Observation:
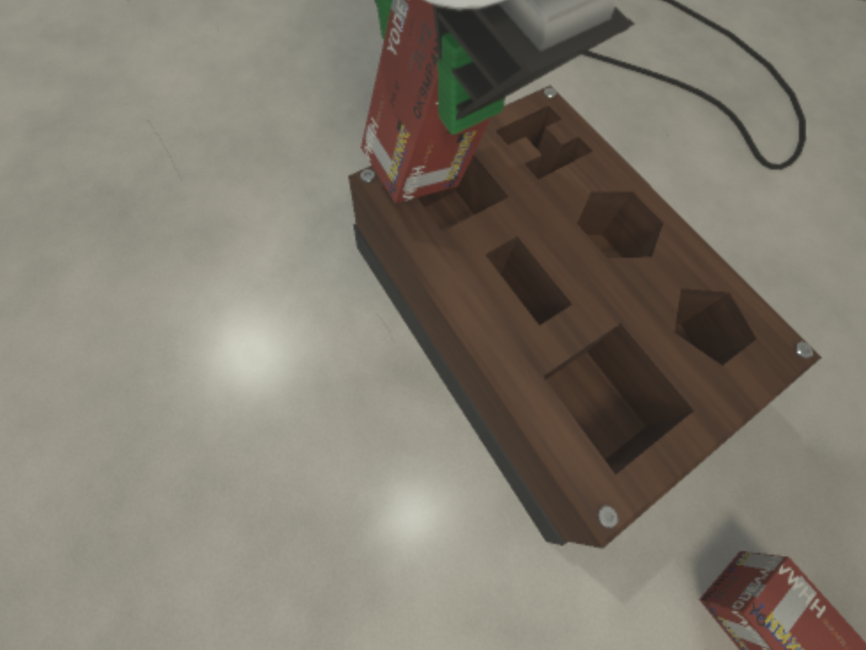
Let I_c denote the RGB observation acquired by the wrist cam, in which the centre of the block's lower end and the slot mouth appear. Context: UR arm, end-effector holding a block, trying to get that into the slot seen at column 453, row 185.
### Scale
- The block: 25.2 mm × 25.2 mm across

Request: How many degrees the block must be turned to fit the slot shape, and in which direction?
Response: 3° counterclockwise

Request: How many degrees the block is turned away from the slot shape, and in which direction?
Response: 3° clockwise

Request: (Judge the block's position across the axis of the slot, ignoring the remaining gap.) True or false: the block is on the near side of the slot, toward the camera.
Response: True

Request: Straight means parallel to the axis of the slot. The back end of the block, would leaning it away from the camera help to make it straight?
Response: No

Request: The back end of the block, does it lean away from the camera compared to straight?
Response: Yes

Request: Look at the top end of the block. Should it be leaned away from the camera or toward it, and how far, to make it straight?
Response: Toward the camera, 7 degrees

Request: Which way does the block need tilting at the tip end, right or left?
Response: Right

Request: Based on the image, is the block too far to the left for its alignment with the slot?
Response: Yes

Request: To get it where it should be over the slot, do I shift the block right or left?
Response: right
